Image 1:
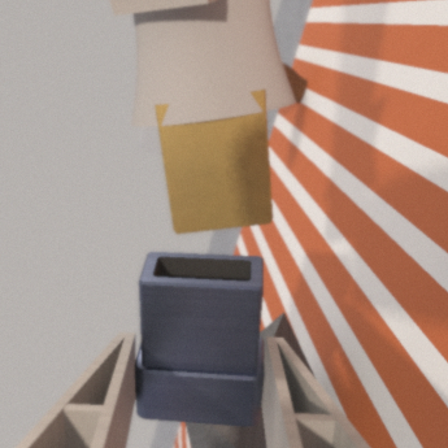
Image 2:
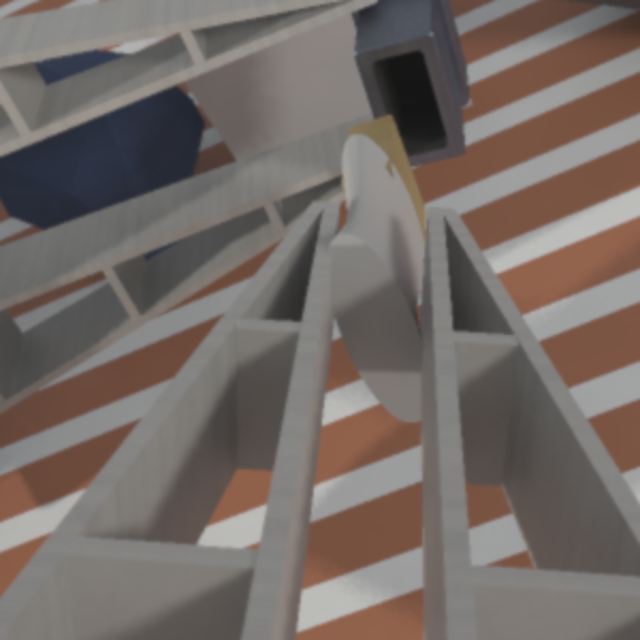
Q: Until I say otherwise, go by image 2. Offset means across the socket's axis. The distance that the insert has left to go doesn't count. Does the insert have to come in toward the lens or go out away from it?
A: in
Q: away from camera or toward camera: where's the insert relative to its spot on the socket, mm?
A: away from camera, 4.6 mm
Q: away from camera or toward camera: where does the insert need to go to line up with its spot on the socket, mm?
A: toward camera, 4.6 mm
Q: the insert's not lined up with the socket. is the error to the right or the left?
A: to the left
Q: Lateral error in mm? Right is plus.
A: -3.4 mm
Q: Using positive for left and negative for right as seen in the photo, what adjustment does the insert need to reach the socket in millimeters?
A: -3.4 mm
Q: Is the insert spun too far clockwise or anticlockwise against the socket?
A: anticlockwise
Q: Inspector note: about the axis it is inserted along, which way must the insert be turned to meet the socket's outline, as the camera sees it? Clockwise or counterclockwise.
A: clockwise
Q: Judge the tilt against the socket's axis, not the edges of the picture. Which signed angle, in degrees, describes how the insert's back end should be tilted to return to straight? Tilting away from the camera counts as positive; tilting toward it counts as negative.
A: +8°
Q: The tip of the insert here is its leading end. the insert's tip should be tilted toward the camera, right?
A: yes
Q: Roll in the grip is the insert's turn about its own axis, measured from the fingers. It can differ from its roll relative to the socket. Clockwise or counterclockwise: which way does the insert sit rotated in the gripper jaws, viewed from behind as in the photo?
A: Counterclockwise
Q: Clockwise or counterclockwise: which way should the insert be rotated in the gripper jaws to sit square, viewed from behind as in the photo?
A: Clockwise
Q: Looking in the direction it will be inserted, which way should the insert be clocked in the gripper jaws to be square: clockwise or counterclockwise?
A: Clockwise
